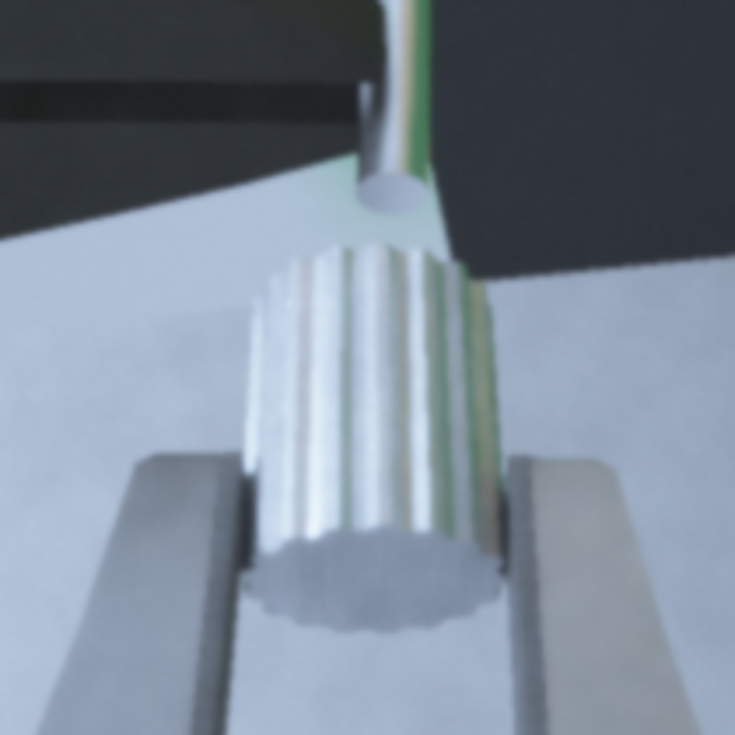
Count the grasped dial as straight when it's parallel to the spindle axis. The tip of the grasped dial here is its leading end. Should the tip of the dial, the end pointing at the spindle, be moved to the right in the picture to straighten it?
Yes

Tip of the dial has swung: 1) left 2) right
1

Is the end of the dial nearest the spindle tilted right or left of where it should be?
left

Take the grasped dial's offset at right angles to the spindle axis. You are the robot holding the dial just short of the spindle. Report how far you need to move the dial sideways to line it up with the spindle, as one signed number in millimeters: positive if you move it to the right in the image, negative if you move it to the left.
+1.2 mm

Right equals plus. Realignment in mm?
1.2 mm

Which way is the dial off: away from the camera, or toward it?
toward
